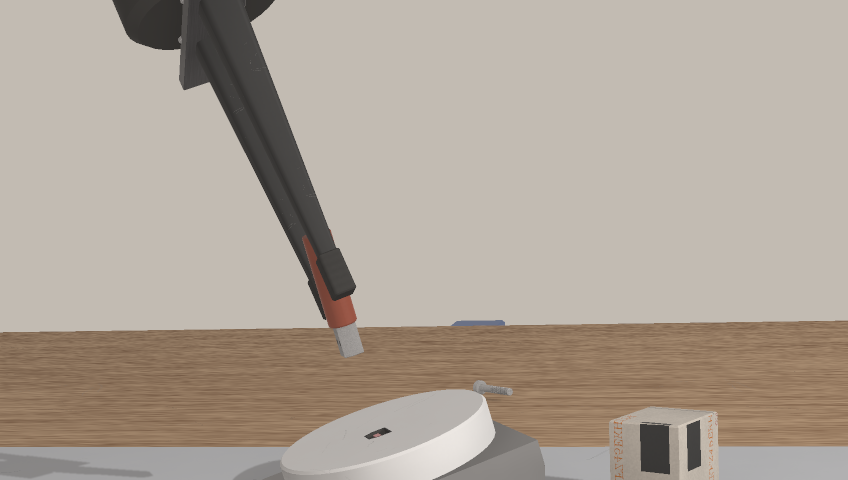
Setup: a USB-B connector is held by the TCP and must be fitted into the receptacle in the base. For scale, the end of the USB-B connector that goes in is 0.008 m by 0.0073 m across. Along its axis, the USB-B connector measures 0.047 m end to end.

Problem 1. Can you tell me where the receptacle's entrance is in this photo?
(377, 433)
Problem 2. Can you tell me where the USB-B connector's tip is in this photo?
(352, 353)
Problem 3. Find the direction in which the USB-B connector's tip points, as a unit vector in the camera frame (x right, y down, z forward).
[0.27, 0.95, 0.18]
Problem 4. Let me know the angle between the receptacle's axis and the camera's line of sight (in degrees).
75°
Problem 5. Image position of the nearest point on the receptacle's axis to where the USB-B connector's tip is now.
(352, 353)
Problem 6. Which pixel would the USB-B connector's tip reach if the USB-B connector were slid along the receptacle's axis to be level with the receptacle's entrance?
(377, 433)
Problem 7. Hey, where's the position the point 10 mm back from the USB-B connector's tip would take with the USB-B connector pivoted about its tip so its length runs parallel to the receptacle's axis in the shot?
(344, 328)
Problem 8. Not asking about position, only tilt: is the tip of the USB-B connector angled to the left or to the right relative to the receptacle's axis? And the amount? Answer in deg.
Left, 1°
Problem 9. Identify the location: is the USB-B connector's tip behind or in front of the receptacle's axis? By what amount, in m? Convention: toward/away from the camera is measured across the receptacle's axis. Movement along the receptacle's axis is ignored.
0.0000 m
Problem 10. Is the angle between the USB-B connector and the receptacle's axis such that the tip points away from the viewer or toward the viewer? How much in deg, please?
Away, 3°
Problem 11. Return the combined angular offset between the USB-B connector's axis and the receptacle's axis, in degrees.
3°
